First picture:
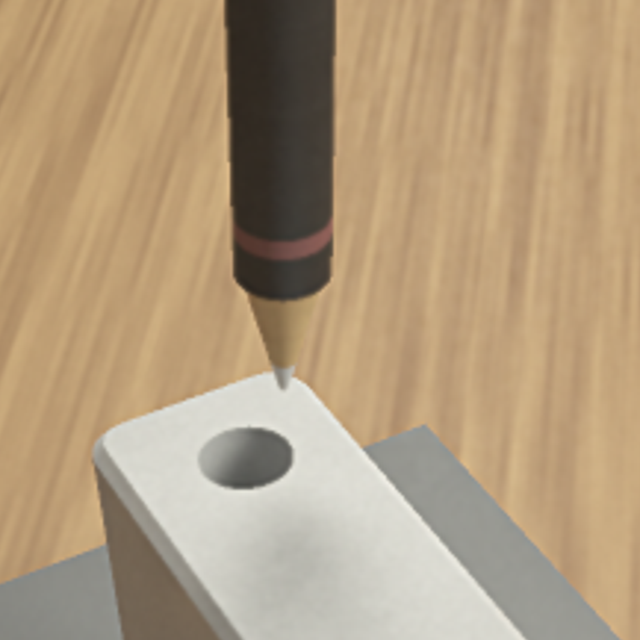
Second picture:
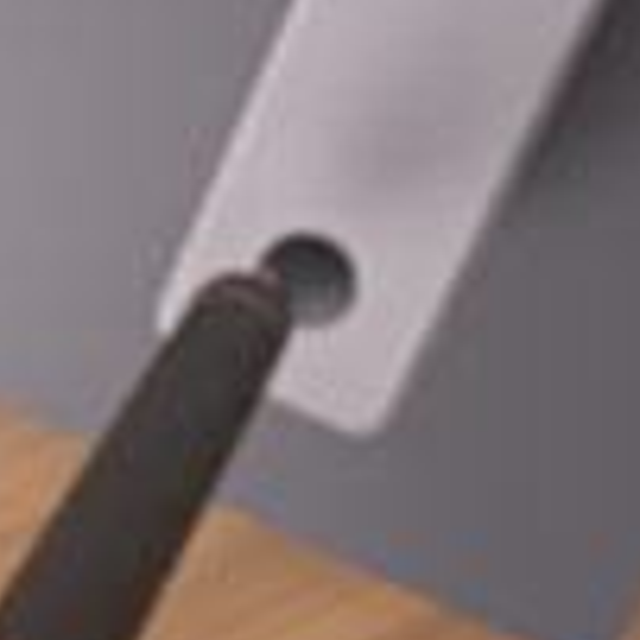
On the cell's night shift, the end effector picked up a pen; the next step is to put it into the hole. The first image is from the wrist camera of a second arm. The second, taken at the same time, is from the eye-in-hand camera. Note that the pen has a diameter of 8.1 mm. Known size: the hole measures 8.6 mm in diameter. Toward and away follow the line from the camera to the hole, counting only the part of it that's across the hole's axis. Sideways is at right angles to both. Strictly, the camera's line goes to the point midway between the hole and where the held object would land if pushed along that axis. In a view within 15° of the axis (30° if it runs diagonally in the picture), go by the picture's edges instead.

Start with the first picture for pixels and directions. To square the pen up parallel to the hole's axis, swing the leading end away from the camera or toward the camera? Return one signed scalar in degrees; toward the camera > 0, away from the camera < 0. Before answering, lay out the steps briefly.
If it were straight, the pen would be seen about 52° from end-on
It's seen about 50° from end-on
Its tail end leans 52 - 50 = 2° toward the camera, so its leading end points away from the camera
So: 2

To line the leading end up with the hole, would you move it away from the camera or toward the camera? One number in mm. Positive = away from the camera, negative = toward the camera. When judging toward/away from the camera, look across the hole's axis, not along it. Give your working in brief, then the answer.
The first picture: leading end at x=283, y=387, hole at x=246, y=457
The second picture: leading end at x=267, y=275, hole at x=306, y=281
Let g be the gap along the axis, d the offset away from the first picture's camera, and s the offset to the right in the first picture
s ≈ 3.8 mm
In the first picture it looks 5.7 mm out along the axis: 0.77 g + 0.64 d - 0.01 s = 5.7
In the second picture it looks 0.8 mm out along the axis: 0.38 g + 0.83 d - 0.4 s = 0.8
Solving: g = 8.3 mm, d = -1.0 mm
So: 1.0

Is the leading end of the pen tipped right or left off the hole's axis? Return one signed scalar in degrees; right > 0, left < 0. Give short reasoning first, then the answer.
Leading end at x=283, y=387
30 mm back along its center line: x=280, y=68
If it were straight, that would be at x=261, y=61
The difference has a component of 18.7 px right
At about 13.51 px/mm, that's 18.7 / 13.51 = 1.4 mm
Its tail end leans asin(1.4 / 30) = 3° that way, so its leading end points left
So: -3

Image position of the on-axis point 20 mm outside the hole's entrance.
x=228, y=266

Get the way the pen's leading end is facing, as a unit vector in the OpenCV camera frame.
[-0.01, 0.62, 0.78]

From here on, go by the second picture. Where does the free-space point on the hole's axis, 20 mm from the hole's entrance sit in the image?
x=266, y=375

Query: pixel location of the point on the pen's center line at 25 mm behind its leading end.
x=207, y=379

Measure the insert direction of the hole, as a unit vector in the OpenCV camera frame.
[0.12, -0.40, 0.91]

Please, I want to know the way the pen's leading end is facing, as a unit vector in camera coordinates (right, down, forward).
[0.12, -0.34, 0.93]

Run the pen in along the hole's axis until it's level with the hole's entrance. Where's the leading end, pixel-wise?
x=284, y=240

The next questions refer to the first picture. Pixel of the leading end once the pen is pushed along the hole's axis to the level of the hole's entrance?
x=288, y=461
